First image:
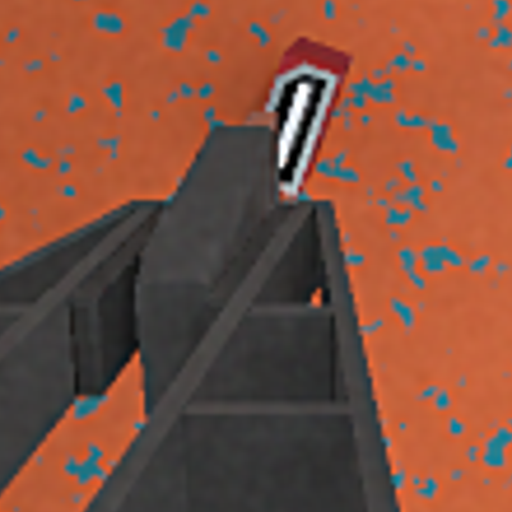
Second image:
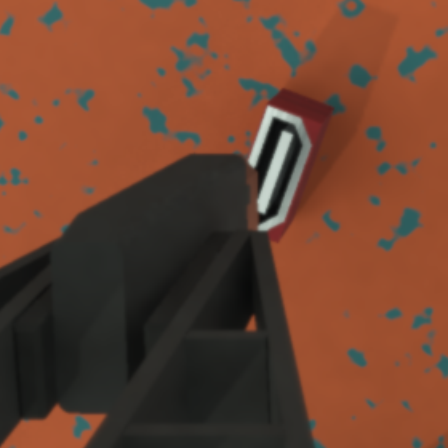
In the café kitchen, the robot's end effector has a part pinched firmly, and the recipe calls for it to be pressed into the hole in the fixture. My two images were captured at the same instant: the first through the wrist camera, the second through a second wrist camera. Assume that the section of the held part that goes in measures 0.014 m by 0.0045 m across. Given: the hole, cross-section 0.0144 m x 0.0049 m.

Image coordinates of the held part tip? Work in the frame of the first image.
(259, 172)
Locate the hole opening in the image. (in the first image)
(290, 127)
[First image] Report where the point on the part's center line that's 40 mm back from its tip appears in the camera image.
(192, 333)
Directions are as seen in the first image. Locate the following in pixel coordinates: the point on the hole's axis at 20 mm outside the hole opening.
(258, 173)
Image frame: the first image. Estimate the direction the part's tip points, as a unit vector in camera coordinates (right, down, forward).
[-0.08, -0.28, 0.96]
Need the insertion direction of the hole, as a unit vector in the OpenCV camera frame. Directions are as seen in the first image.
[-0.02, -0.23, 0.97]
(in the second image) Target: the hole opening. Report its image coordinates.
(272, 173)
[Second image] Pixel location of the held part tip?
(239, 213)
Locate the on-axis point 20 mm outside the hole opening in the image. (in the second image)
(239, 213)
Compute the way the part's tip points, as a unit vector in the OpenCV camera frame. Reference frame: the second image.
[0.08, -0.14, 0.99]
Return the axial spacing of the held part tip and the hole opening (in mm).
19.7 mm
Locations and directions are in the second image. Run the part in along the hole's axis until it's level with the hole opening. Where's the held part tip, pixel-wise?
(271, 174)
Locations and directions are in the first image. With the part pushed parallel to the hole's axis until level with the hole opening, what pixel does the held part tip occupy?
(290, 126)
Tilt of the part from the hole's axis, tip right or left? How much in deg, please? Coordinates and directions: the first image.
Left, 3 deg
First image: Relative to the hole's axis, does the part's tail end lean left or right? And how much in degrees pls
Right, 3 deg
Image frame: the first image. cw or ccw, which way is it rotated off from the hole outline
ccw
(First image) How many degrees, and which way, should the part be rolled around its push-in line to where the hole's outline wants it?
21° clockwise.
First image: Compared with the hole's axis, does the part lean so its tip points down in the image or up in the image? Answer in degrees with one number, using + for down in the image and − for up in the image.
-3
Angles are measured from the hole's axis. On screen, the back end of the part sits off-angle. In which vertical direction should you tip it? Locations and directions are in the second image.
Down
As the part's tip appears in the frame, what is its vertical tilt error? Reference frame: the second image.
Tip tilted down
